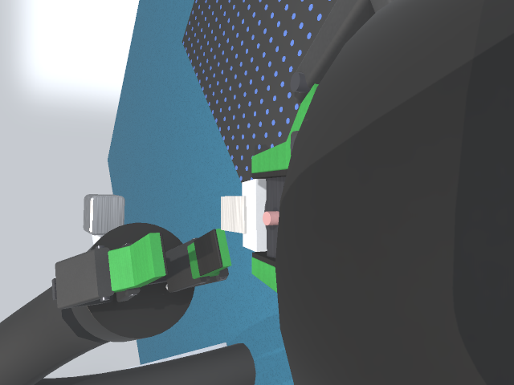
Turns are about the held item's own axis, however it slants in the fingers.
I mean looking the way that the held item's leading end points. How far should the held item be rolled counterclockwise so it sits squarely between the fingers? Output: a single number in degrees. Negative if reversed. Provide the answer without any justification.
0
